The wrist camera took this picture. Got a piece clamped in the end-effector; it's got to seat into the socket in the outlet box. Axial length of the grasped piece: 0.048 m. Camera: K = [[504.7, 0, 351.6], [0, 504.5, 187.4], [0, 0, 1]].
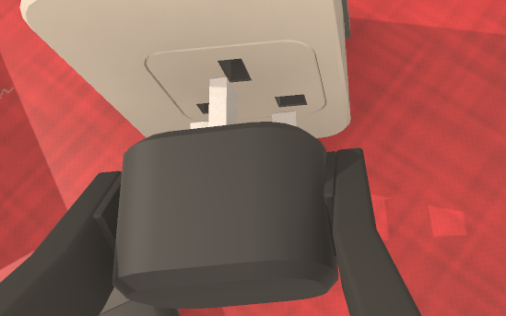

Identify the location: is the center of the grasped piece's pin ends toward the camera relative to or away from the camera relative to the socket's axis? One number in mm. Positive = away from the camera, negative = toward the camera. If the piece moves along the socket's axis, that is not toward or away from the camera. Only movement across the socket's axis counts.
-4.1
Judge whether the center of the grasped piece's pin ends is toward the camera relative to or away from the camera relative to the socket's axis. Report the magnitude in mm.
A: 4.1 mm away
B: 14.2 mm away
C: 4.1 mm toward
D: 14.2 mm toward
C
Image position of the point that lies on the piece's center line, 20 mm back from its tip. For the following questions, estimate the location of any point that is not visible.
(233, 175)
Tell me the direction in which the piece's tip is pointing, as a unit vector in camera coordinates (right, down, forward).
[-0.08, -0.94, 0.35]
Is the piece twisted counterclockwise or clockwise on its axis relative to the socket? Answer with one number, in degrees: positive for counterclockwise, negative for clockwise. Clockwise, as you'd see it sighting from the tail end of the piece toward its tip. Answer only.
+1
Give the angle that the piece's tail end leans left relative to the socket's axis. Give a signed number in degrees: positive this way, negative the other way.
-1
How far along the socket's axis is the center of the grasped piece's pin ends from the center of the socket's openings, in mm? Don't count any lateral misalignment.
6.8 mm
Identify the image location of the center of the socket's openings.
(243, 86)
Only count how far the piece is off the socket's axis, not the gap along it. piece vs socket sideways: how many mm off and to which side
2.3 mm, left
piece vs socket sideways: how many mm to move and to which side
2.3 mm, right
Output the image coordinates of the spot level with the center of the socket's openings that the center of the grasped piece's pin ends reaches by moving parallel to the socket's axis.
(234, 77)
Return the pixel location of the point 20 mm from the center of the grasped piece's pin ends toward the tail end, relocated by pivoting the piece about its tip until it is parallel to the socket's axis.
(232, 175)
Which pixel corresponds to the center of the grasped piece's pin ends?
(233, 101)
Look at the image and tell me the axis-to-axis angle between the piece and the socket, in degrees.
1
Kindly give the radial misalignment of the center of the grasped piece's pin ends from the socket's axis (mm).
4.7
